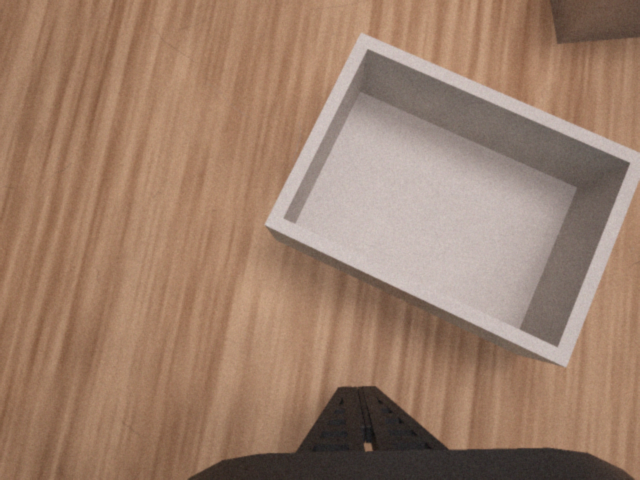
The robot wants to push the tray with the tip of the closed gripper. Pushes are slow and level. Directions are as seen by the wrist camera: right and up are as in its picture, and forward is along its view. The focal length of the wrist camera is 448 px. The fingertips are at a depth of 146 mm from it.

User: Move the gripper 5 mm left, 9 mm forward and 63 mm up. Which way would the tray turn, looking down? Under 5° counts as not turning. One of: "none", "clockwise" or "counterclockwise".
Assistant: clockwise

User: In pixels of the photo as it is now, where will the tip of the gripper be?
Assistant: (340, 203)

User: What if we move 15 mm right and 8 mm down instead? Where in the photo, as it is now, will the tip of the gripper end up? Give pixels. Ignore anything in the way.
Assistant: (402, 419)

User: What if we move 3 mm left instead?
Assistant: (348, 393)
